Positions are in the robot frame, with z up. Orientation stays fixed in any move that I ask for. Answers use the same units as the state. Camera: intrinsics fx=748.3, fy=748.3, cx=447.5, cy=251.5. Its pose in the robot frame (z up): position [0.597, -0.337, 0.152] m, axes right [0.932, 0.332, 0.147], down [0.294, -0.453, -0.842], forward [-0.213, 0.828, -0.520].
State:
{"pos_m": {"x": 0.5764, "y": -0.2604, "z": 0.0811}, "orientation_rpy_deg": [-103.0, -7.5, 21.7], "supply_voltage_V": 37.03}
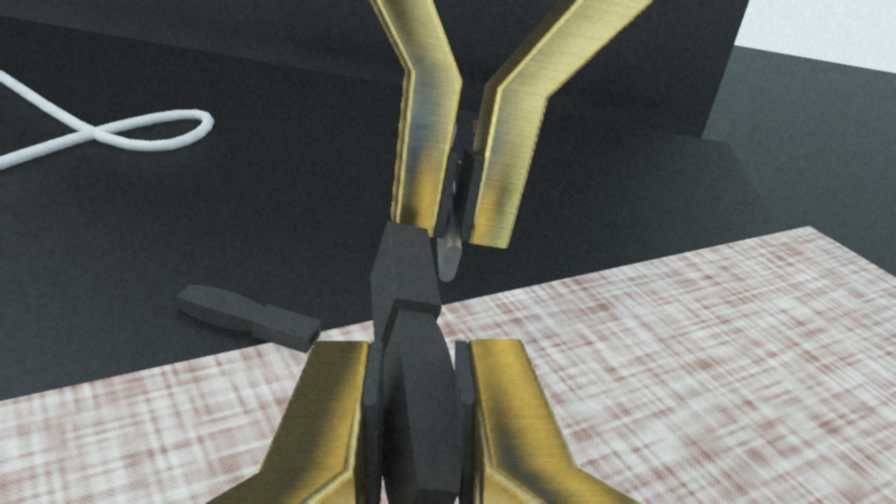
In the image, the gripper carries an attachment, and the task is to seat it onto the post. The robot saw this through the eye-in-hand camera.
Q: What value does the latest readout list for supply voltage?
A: 37.03 V
